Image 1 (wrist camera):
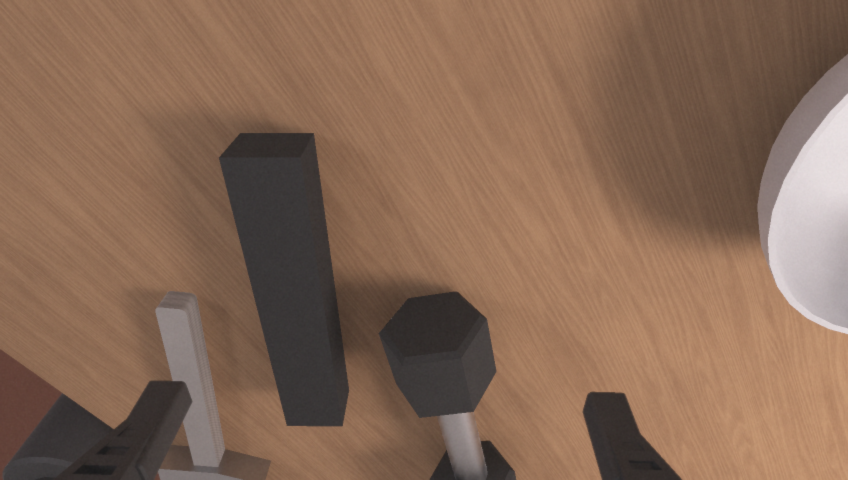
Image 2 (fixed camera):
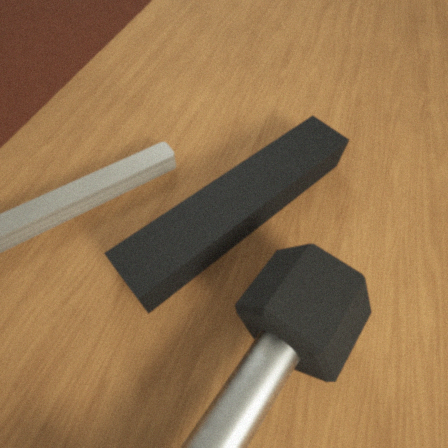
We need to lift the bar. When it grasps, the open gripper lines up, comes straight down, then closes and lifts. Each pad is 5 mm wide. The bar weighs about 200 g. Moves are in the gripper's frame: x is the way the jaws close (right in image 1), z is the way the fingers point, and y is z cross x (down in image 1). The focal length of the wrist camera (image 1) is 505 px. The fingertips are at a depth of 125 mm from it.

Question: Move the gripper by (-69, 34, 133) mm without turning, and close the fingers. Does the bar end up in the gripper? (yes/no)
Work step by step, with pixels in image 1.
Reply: Open fingertips: (179, 222) and (371, 227)
Their height above the table: 24 mm
Way in: clear.
The fingers overlap it by 6 mm from their tips.
Width at the pads: 36 mm
Once gripped, the pads press on it head-on.
Weight: about 200 g
Center of mass: (298, 299), 57 mm horizontally from the middle of where it's gripped
The pads can hold that.
Answer: yes

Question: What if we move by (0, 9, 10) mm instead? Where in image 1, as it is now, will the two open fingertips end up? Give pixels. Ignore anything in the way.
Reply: (212, 385) and (569, 394)

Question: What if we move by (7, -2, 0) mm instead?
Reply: (218, 387) and (615, 398)
